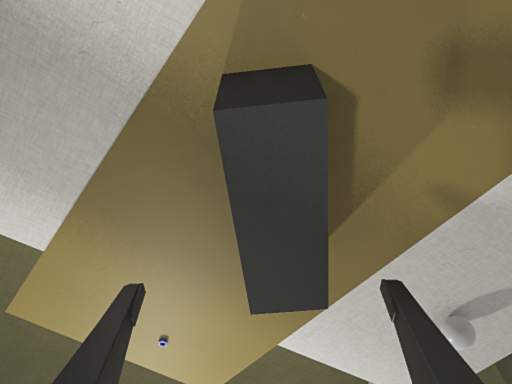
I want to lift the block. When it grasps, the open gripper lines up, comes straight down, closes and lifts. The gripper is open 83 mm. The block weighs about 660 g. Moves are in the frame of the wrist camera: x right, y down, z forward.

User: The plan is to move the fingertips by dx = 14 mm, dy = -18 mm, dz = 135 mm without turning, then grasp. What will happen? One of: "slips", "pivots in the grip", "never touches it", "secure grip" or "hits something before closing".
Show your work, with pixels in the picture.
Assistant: Open fingertips: (220, 214) and (335, 211)
Their height above the table: 49 mm
Way in: clear.
The fingers overlap it by 20 mm from their tips.
Width at the pads: 62 mm
Once gripped, the pads press on it about 5° from head-on.
Weight: about 660 g
Center of mass: (278, 198), 5 mm horizontally from the middle of where it's gripped
The pads can hold that.
Answer: secure grip
